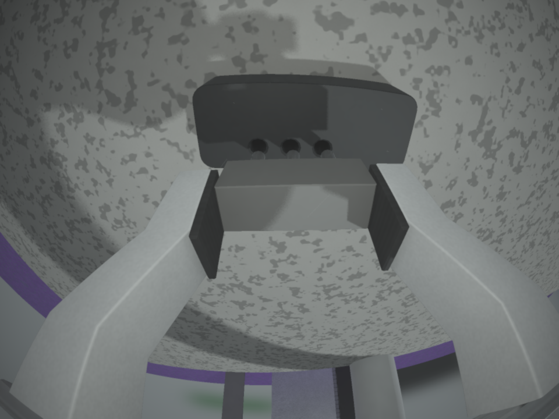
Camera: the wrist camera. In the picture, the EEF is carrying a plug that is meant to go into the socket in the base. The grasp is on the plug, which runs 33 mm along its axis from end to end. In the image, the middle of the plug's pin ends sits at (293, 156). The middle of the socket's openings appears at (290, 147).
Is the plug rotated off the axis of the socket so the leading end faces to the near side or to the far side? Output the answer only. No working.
far side

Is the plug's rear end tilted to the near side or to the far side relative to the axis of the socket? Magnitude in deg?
5° to the near side

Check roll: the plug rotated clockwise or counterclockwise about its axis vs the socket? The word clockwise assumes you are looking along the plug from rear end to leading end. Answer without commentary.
counterclockwise

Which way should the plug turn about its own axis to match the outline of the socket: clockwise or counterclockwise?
clockwise
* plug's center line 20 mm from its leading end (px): (294, 183)
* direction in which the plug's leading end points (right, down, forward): [0.02, -0.56, 0.83]
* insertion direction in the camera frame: [-0.01, -0.63, 0.78]
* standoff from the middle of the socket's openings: 7.0 mm
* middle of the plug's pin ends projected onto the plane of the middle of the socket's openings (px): (292, 147)
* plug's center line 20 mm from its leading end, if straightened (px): (296, 189)
